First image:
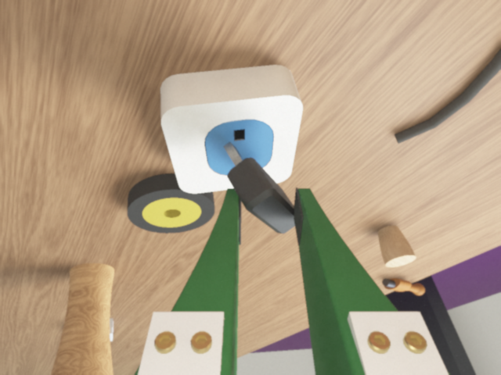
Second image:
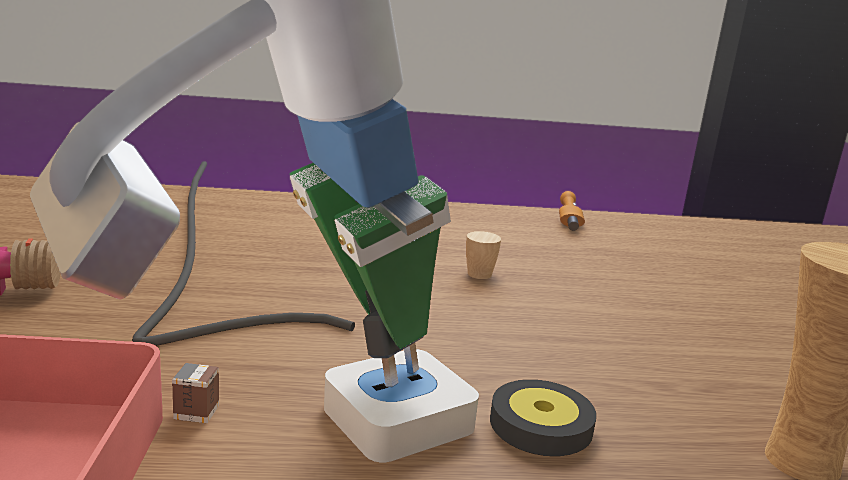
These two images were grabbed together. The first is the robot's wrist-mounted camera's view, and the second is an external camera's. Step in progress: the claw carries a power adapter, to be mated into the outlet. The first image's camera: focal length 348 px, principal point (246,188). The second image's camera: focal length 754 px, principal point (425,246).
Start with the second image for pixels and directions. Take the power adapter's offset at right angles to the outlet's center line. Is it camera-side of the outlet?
No.
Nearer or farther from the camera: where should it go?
nearer
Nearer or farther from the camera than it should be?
farther
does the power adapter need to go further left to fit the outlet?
yes
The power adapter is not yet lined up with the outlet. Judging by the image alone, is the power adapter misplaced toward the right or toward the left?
Toward the right
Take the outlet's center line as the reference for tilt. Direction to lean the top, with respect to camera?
Toward the camera.
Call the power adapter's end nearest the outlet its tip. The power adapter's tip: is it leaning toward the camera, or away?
toward
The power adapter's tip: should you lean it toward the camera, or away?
away
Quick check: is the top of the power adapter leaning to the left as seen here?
Yes.
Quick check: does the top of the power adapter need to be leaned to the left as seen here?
No.
